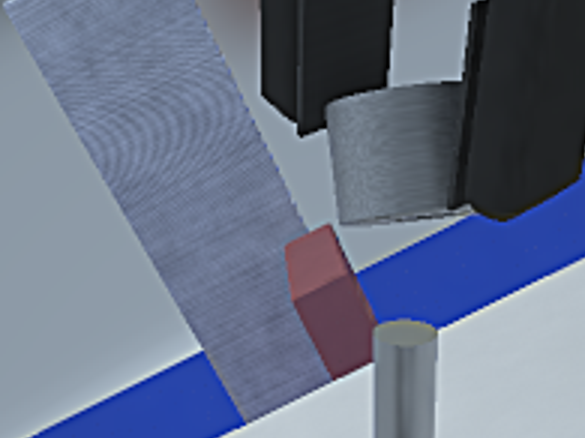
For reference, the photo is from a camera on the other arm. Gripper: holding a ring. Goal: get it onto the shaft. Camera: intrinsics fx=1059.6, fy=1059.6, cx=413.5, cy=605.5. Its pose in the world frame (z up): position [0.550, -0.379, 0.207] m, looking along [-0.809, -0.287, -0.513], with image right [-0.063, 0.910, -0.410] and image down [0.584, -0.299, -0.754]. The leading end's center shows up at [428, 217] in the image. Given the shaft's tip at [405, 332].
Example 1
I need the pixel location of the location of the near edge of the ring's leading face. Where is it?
[425, 213]
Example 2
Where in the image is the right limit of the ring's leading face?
[518, 206]
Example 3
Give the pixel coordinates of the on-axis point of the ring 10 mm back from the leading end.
[418, 106]
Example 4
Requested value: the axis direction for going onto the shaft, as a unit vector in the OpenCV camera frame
[-0.02, 0.80, 0.60]
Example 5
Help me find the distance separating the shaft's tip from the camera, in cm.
11.9 cm
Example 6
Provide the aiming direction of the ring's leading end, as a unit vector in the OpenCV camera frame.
[0.11, 0.95, 0.31]
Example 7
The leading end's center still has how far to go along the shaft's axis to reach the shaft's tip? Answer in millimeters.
13.5 mm
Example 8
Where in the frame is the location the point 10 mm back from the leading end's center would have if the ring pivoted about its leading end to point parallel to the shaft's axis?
[431, 107]
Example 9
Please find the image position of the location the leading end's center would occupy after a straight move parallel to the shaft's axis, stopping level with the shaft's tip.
[425, 345]
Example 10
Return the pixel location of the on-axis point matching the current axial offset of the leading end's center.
[407, 206]
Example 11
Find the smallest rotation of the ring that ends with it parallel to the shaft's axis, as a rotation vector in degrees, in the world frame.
[-9, 17, -8]
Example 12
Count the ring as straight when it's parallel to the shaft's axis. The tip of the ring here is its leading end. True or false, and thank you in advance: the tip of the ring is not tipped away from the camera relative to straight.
True
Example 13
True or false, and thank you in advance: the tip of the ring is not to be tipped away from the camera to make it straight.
False
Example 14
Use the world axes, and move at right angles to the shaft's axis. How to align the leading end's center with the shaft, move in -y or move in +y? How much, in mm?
2.1 mm -y
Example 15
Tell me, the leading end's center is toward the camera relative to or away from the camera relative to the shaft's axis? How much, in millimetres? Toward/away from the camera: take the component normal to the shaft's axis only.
3.3 mm toward
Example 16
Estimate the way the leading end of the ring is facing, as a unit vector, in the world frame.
[0.30, -0.27, -0.91]
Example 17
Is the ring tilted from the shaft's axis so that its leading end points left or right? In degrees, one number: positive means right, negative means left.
7
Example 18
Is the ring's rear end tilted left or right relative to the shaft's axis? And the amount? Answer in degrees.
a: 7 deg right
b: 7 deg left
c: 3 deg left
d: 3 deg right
b
